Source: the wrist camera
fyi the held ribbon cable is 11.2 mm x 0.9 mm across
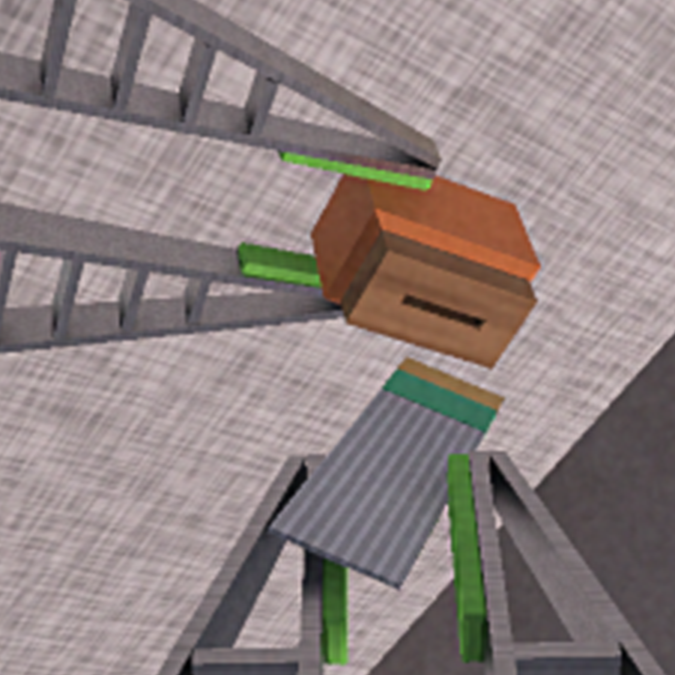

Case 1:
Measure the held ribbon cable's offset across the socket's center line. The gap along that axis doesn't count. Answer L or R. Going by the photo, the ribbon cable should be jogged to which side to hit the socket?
R

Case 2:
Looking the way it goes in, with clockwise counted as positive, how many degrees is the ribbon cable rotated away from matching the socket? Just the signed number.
-9.6

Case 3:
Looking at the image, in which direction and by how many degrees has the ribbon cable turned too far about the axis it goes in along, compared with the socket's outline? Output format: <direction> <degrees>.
counterclockwise 9.6

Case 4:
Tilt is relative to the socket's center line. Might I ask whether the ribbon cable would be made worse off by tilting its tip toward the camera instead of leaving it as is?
No

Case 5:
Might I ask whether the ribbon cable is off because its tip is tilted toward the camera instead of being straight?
No

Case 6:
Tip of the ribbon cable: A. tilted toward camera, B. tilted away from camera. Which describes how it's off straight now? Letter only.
B

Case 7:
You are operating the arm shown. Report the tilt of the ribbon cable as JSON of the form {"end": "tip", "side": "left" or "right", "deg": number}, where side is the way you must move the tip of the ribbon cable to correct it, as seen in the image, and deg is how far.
{"end": "tip", "side": "left", "deg": 17.0}

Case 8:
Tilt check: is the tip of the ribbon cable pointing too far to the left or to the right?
right

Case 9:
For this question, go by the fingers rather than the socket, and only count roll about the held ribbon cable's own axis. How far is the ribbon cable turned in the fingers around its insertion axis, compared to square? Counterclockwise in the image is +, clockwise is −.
-19.9°

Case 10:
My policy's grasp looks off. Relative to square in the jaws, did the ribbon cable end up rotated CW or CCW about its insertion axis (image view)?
CW

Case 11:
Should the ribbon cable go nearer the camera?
No
